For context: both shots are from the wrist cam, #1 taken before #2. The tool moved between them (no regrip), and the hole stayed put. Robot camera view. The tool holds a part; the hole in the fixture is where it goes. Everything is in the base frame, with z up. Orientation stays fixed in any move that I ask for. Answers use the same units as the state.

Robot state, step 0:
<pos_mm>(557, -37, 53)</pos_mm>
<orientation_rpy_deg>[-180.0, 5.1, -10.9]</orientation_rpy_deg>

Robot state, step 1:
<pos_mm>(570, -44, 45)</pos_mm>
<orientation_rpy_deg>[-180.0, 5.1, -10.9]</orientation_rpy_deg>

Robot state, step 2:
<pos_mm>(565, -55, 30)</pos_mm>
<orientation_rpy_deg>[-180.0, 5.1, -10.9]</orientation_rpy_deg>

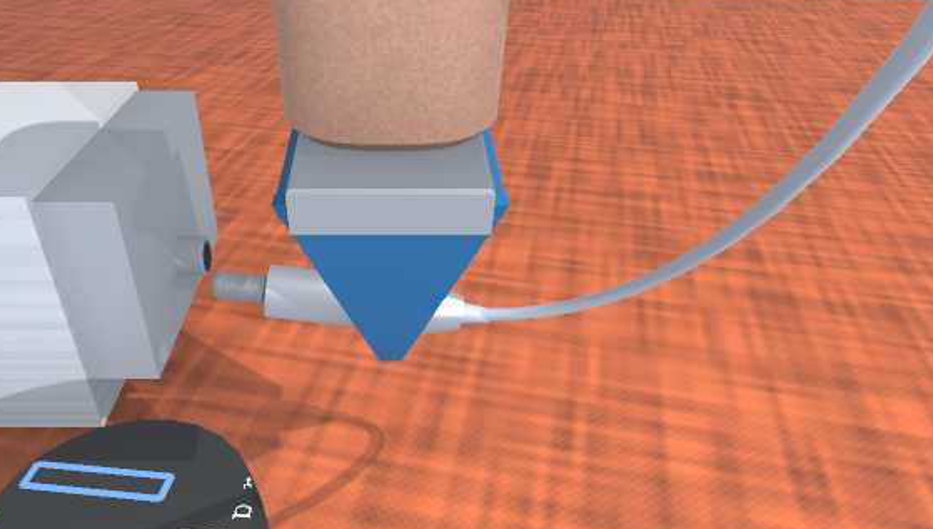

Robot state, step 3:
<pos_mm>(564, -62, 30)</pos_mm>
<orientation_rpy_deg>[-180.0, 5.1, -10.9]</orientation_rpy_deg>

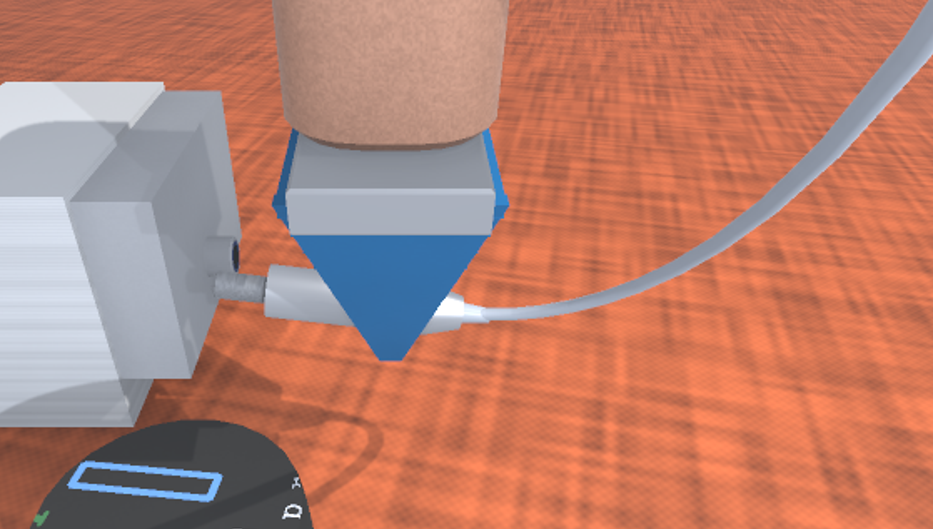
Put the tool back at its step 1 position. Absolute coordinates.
(570, -44, 45)
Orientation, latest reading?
[-180.0, 5.1, -10.9]
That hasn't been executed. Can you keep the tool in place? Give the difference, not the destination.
(0, 0, 0)
